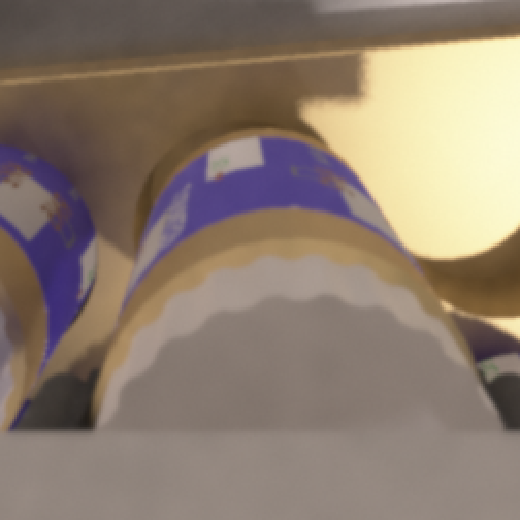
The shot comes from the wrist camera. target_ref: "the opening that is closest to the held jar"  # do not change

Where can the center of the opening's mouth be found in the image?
[245, 231]

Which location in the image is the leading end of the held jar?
[263, 241]

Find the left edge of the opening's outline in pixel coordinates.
[134, 218]

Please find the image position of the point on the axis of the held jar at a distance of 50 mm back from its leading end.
[278, 352]

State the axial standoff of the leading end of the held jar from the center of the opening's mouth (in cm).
1.40 cm

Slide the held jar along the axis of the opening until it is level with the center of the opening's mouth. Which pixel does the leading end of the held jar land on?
[265, 220]

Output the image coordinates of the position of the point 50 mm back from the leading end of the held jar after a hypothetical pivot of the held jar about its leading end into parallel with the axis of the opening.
[253, 359]

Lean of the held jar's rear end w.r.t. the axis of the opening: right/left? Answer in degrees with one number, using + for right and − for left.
4

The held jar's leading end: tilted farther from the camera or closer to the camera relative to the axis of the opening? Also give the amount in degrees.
Farther, 1°

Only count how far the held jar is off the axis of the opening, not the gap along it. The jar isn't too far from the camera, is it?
No, it isn't.

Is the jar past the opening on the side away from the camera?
No
